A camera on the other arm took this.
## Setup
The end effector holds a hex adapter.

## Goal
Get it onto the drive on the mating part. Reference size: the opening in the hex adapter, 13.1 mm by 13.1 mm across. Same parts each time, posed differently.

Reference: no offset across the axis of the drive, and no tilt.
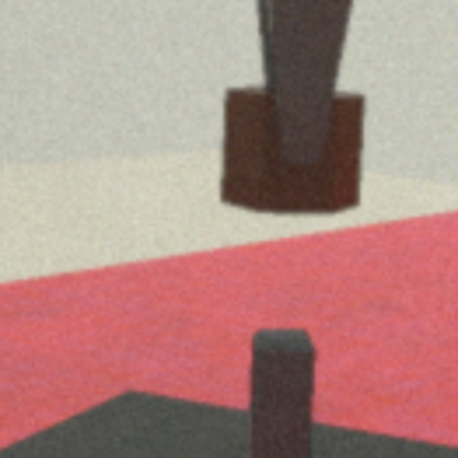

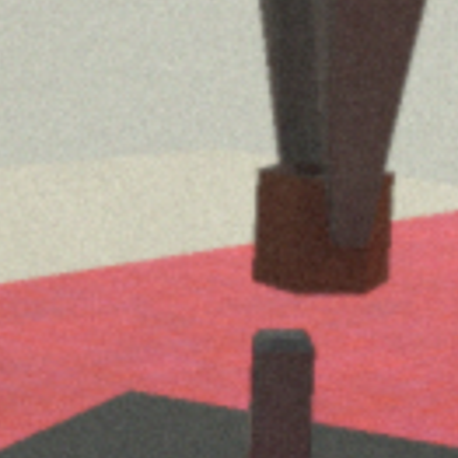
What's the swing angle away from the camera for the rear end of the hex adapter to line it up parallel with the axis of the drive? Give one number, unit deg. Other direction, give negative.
0
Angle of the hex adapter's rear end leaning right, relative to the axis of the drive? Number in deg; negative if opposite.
0
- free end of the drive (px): [284, 333]
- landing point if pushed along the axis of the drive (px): [318, 334]

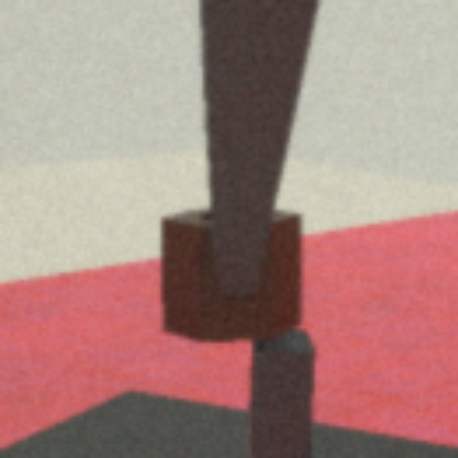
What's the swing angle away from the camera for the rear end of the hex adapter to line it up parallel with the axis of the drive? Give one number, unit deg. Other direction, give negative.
-2
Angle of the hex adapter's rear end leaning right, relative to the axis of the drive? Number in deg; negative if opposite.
-3
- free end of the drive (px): [284, 333]
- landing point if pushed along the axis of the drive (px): [233, 333]

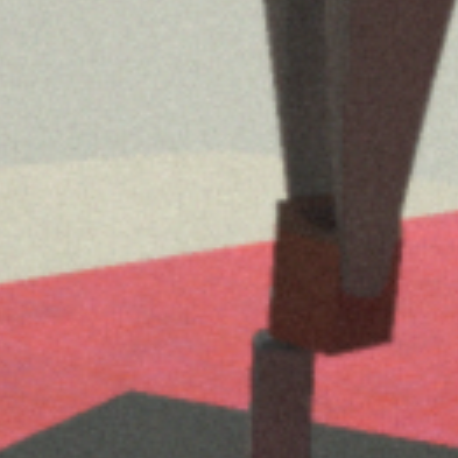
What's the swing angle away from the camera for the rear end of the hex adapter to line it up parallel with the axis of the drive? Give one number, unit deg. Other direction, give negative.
13
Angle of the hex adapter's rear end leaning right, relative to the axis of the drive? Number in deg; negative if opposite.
2
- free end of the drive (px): [284, 333]
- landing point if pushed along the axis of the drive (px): [328, 343]

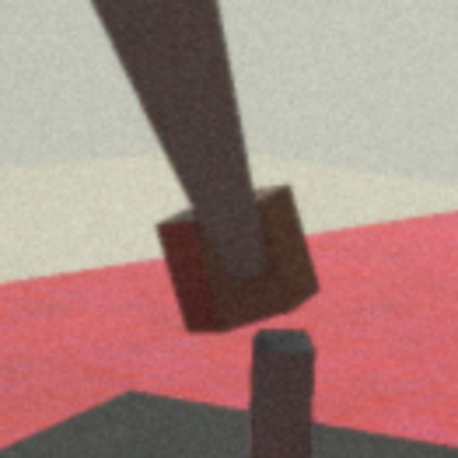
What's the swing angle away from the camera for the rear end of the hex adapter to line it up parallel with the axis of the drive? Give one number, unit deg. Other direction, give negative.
-2
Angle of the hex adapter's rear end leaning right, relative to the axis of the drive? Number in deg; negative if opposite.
-19
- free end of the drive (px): [284, 333]
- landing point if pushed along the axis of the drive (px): [253, 333]
